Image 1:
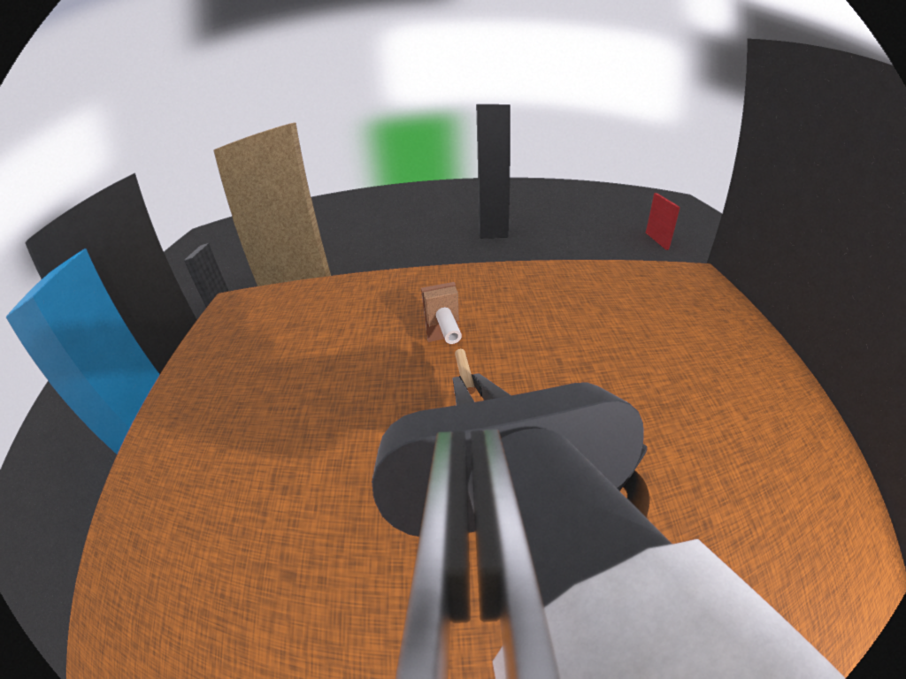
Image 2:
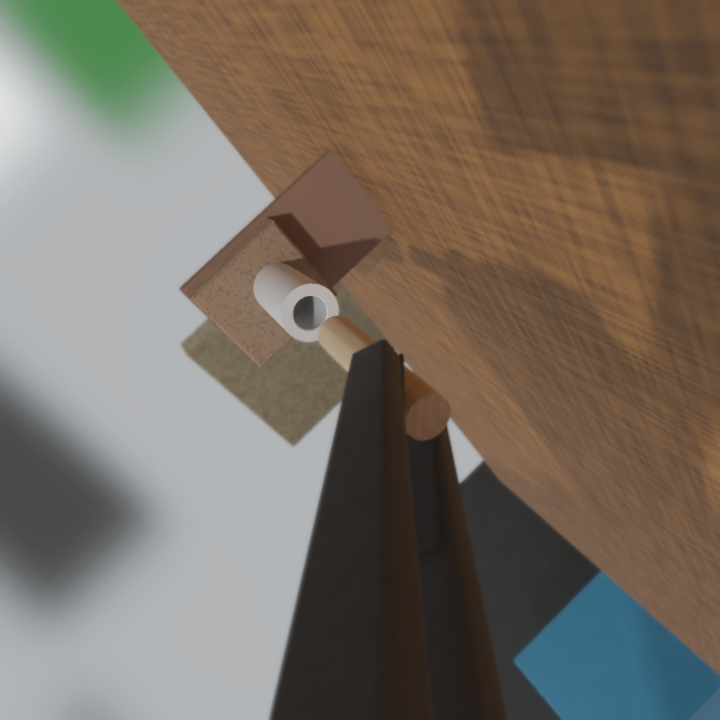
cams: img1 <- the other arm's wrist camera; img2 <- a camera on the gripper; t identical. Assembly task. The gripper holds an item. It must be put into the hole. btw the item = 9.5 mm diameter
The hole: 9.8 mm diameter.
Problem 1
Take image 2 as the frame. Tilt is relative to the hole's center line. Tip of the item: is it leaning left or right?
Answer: Left.
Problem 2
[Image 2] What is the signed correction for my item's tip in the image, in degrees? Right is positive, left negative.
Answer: 3°
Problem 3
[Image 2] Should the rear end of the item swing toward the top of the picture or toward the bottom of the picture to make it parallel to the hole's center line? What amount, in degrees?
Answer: 5 degrees up
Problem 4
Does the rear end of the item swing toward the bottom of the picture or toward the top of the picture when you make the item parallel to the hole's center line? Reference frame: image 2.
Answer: Up
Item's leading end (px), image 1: x=459, y=352
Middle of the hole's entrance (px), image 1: x=453, y=337
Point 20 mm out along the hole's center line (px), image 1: x=458, y=350
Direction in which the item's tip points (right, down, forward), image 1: [-0.16, -0.63, 0.76]
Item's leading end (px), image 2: x=335, y=333
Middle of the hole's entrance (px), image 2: x=310, y=313
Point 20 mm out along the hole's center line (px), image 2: x=332, y=330
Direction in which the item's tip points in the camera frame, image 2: [-0.40, -0.37, 0.84]
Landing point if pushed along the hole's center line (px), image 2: x=310, y=313
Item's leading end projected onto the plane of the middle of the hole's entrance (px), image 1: x=453, y=337
